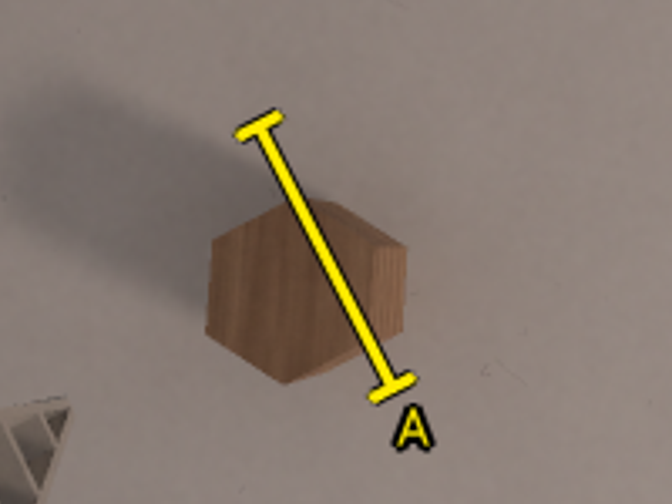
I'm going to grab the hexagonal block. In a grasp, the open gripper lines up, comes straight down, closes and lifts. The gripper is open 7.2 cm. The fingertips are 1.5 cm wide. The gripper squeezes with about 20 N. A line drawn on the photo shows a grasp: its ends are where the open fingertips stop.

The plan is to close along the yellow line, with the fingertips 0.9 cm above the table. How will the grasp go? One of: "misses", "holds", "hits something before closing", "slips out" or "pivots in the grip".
holds
